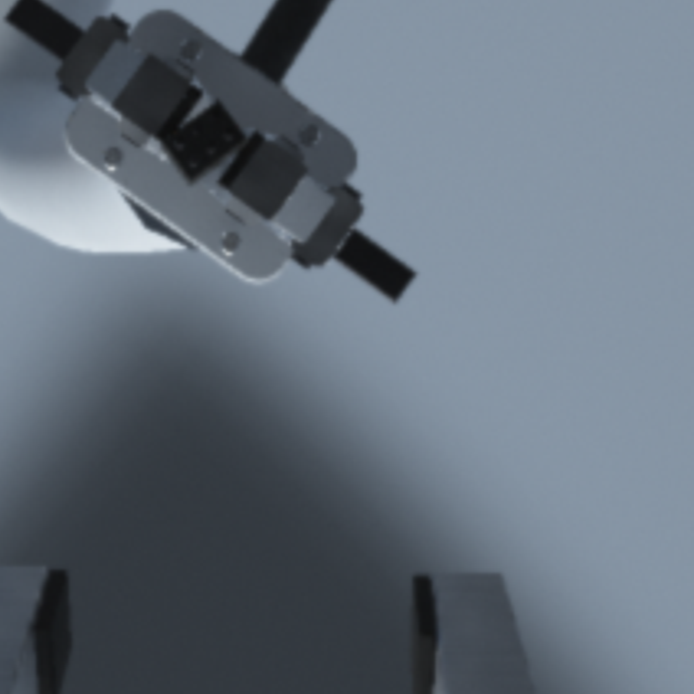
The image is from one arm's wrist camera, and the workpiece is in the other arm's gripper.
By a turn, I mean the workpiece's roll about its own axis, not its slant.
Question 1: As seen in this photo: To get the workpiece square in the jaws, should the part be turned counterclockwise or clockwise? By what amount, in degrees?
counterclockwise, 17°
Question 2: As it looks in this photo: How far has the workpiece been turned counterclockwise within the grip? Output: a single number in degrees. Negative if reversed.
-17
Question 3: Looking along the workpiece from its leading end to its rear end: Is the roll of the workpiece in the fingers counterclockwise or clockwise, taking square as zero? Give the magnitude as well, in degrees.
clockwise, 17°
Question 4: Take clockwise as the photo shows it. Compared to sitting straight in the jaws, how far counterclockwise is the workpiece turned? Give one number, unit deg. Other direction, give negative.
-17
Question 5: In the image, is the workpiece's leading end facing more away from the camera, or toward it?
toward
